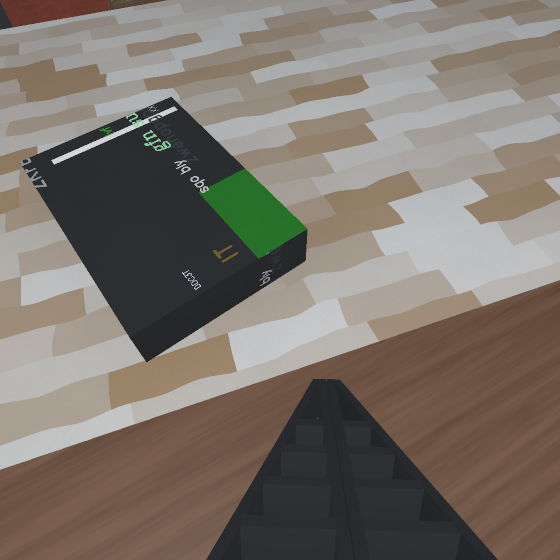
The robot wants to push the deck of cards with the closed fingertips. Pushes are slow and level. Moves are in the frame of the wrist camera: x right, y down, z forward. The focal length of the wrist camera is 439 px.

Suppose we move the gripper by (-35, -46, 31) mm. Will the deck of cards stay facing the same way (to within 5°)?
No

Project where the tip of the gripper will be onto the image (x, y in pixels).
(218, 242)

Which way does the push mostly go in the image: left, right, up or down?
up
